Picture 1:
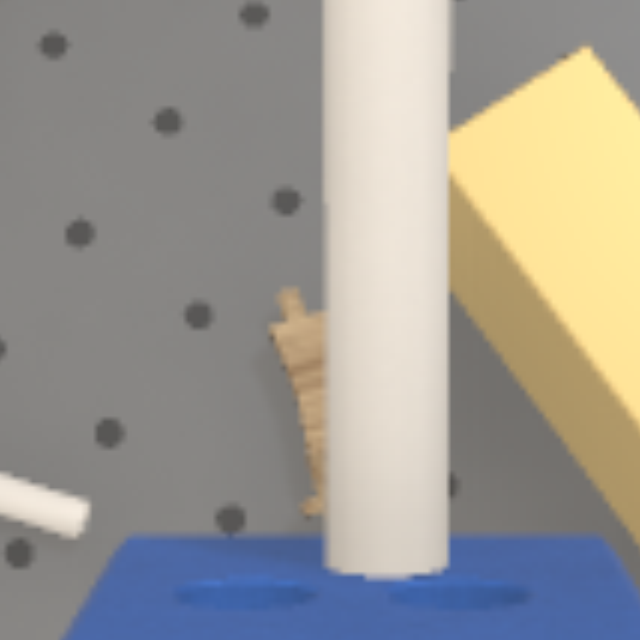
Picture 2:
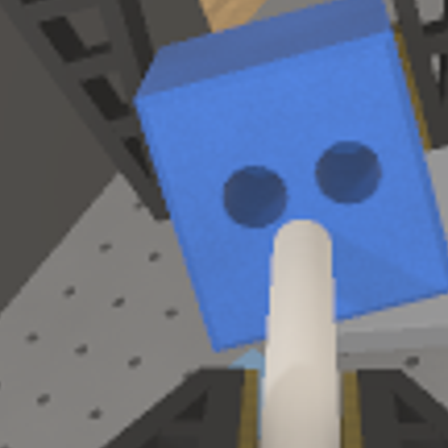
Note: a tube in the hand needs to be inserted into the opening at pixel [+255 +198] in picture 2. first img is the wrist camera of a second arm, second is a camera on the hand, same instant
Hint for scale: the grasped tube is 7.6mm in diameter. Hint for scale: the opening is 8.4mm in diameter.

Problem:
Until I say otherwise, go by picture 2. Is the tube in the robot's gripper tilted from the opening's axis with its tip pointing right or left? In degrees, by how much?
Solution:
0 deg
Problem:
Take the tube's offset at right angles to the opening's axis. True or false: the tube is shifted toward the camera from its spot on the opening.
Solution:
False
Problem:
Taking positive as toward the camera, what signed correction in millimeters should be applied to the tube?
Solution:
+6.2 mm
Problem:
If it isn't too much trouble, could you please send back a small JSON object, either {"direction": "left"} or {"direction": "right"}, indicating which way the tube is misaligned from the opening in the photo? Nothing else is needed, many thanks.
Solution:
{"direction": "right"}
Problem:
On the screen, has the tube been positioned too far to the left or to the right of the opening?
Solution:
It has been positioned too far to the right.
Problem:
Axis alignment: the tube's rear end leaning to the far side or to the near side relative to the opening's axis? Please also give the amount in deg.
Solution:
0 deg
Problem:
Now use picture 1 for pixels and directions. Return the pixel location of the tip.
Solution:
[386, 564]
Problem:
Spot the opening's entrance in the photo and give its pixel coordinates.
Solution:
[458, 593]
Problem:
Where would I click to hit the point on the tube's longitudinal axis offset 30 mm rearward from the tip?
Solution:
[387, 80]
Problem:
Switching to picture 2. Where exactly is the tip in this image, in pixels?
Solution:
[302, 246]
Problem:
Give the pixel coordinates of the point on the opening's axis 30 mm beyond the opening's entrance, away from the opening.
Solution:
[245, 278]
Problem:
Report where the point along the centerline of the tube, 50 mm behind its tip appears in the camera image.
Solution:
[300, 411]
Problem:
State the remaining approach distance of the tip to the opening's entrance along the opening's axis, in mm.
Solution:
0.1 mm
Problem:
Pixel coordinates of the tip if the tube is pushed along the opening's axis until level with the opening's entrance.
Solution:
[302, 246]
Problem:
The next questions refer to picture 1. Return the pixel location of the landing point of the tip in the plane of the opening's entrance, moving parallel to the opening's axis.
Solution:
[386, 566]
